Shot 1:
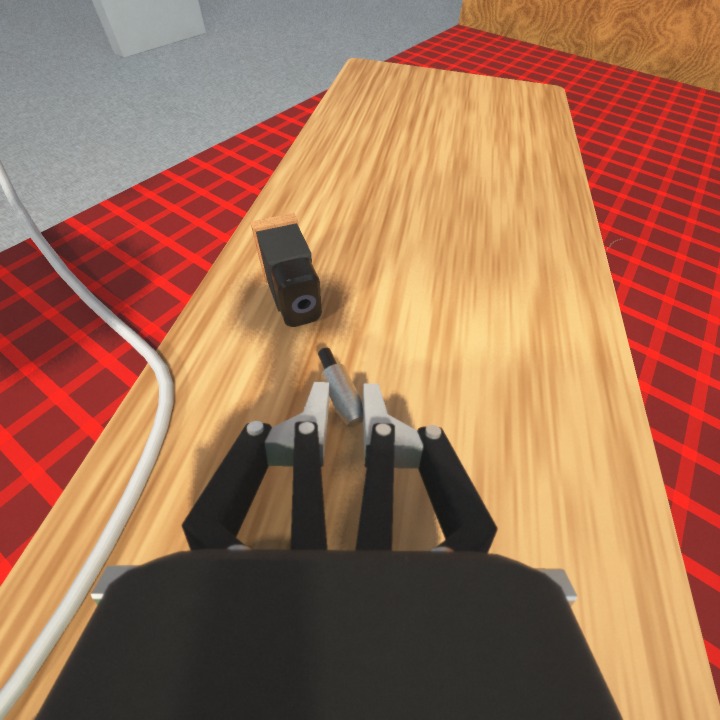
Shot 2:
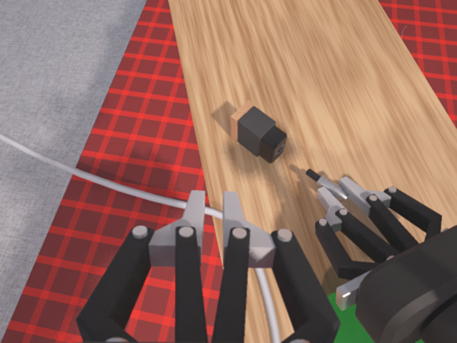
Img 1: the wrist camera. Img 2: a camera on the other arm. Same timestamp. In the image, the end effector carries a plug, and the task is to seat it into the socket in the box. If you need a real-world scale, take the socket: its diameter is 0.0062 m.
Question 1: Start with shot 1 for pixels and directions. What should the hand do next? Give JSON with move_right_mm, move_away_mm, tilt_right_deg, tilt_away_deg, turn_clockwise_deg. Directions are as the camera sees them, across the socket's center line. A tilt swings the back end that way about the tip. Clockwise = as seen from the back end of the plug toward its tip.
{"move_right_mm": 0.1, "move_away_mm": -0.3, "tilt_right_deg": -1, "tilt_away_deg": 1, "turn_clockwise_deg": 0}
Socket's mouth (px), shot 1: (304, 304)
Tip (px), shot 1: (323, 350)
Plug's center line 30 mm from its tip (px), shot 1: (352, 413)
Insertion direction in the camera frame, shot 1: [-0.38, -0.78, 0.49]
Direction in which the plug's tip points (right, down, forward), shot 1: [-0.40, -0.77, 0.51]
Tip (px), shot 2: (307, 170)
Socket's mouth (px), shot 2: (279, 149)
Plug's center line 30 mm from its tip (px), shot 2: (341, 195)
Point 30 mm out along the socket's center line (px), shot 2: (311, 173)
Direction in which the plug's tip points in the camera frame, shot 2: [-0.74, -0.59, 0.32]
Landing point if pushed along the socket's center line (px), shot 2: (279, 149)
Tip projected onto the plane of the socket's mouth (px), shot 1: (304, 304)
